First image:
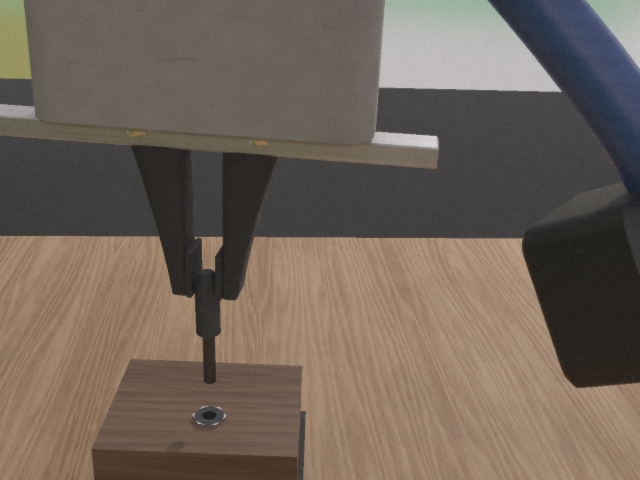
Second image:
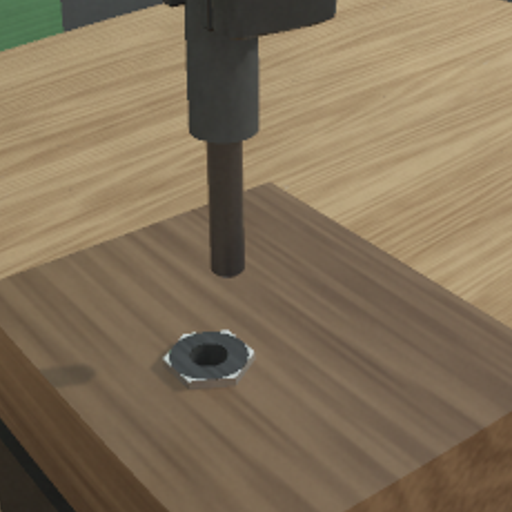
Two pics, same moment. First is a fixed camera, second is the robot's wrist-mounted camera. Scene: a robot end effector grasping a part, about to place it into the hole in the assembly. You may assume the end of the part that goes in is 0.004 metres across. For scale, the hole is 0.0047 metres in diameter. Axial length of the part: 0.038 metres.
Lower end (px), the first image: (210, 381)
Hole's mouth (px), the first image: (209, 415)
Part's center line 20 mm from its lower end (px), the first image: (208, 326)
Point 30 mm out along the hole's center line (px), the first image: (207, 334)
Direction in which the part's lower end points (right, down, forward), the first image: [-0.02, 0.93, 0.37]
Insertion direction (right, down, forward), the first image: [-0.04, 0.92, 0.39]
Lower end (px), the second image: (227, 272)
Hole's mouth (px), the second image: (208, 355)
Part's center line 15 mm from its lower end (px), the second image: (224, 154)
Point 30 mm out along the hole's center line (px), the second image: (196, 127)
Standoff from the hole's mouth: 10.6 mm
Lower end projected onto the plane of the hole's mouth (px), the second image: (231, 345)
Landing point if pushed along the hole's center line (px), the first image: (210, 409)

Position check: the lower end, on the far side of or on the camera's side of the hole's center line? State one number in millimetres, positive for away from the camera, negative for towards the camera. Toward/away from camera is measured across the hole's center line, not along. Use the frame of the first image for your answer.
+3.3

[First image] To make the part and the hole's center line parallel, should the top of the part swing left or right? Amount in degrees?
1° right

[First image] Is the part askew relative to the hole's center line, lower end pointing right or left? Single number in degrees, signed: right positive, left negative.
+1

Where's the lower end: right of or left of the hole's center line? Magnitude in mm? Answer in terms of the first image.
0.4 mm right

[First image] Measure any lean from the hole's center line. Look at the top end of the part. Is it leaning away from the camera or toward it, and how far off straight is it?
Away from the camera, 2 degrees

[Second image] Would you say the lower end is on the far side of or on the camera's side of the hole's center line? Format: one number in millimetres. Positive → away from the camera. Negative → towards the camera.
+1.8

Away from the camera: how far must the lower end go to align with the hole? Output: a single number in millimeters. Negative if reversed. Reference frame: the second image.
-1.8
